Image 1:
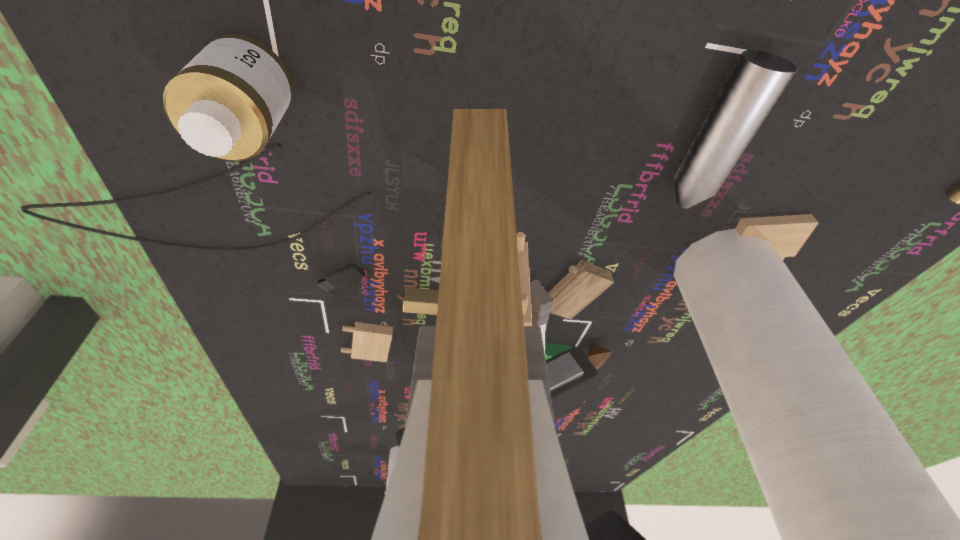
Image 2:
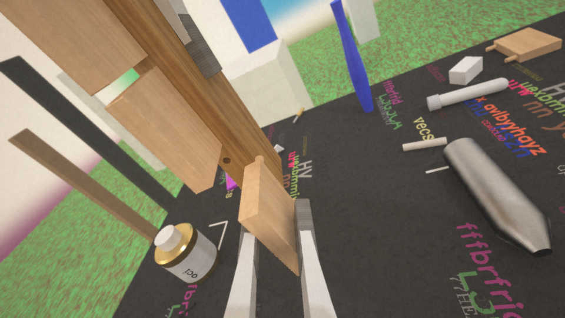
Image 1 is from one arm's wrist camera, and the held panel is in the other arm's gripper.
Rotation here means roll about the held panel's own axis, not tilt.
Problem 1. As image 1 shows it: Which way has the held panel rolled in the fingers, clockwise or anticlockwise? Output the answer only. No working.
Clockwise

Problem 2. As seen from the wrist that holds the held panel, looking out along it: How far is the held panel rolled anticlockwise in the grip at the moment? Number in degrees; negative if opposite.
30

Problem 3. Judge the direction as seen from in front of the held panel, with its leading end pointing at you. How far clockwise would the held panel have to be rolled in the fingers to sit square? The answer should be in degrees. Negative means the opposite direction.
-30

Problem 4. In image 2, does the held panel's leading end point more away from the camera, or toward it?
Away
